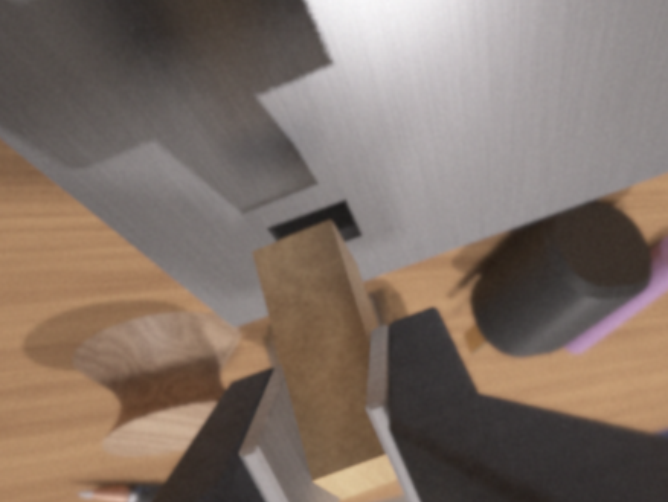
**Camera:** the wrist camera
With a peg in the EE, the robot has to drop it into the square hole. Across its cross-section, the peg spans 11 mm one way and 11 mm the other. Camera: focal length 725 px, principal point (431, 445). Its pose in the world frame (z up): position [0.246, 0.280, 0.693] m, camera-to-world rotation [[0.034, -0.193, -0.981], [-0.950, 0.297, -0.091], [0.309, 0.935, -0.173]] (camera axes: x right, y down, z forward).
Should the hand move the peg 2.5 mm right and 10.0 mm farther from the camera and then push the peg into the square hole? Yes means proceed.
No. Swing the peg's tail end 8° farther from the camera, pivoting on its tip. Roll it 3° clockwise, as seen from its tail end. Then make that move, and push it straight in.
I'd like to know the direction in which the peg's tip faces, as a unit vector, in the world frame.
[-0.14, -0.02, -0.99]
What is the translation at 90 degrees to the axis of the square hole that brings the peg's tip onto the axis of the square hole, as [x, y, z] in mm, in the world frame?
[-10.0, -2.7, 0.0]
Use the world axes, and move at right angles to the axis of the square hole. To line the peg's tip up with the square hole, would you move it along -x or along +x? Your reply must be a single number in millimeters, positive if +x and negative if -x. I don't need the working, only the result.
-10.0
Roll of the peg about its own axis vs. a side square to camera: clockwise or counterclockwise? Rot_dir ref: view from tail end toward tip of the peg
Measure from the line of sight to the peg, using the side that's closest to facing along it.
counterclockwise
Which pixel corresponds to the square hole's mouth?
(317, 232)
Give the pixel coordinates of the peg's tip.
(306, 257)
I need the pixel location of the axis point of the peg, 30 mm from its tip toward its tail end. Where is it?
(366, 461)
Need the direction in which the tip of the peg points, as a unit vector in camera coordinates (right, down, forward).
[-0.29, -0.90, 0.31]
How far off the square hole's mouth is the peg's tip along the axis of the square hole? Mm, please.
8.4 mm
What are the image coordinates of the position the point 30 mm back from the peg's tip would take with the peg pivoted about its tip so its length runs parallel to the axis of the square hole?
(372, 467)
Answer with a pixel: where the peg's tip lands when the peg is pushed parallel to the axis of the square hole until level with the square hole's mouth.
(289, 202)
